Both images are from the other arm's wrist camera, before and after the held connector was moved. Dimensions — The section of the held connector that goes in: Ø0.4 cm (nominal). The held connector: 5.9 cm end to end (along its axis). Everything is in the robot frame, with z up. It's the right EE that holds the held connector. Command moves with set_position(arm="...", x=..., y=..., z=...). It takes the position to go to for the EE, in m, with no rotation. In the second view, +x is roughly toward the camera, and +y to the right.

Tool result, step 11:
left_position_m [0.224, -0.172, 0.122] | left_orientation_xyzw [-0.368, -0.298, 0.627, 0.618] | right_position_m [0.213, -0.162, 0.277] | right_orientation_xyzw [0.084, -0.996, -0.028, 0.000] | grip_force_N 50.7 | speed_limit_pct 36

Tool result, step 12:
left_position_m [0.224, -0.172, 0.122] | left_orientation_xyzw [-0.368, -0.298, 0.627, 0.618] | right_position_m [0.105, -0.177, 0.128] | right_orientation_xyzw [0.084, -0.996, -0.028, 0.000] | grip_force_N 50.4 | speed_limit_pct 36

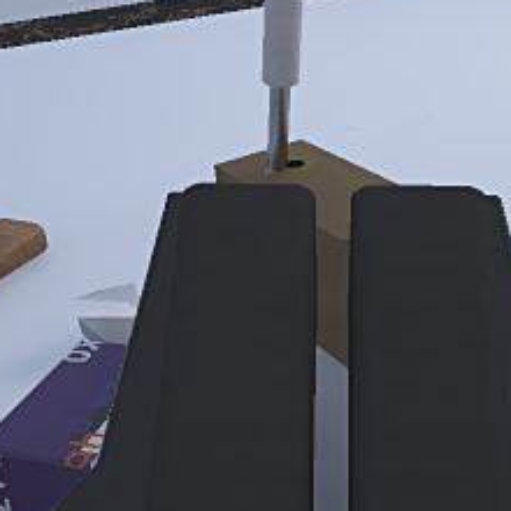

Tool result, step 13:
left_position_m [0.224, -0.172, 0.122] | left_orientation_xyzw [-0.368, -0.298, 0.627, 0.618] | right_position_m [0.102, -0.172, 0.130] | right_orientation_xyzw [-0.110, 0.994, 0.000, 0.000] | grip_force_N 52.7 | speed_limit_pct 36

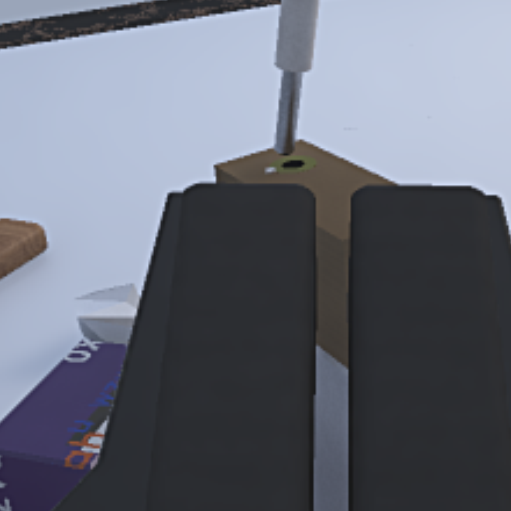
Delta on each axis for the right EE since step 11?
[-0.111, -0.010, -0.147]
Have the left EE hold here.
set_position(arm="left", x=0.224, y=-0.172, z=0.122)
